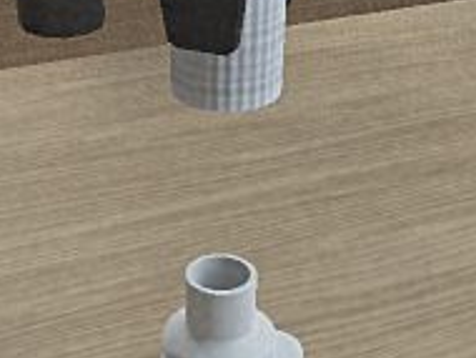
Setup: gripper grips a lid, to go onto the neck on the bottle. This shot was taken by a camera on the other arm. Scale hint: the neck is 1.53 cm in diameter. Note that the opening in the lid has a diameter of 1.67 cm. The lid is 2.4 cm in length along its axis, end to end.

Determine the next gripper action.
It's lined up and straight, so push it straight on.
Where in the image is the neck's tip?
(220, 273)
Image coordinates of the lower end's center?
(225, 88)
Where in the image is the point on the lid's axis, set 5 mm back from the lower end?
(226, 62)
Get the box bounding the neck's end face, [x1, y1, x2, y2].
[184, 253, 256, 294]
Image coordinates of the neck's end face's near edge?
(220, 294)
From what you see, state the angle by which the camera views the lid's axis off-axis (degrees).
67
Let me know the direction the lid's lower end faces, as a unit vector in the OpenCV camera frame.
[0.00, 0.81, 0.58]
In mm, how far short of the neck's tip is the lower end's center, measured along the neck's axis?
41.5 mm
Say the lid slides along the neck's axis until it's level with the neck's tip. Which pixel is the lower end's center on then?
(221, 271)
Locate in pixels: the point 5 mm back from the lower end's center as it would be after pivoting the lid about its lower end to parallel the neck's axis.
(226, 63)
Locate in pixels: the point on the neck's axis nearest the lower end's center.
(224, 89)
